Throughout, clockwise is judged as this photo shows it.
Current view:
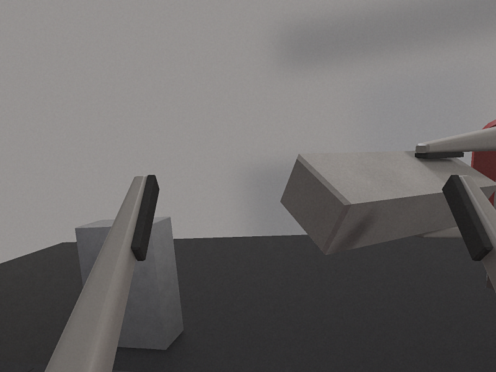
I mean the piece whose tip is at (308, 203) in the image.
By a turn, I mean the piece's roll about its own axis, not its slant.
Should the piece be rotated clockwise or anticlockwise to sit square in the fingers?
Anticlockwise

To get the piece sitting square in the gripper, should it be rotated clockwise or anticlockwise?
Anticlockwise

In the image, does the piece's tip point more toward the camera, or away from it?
Toward
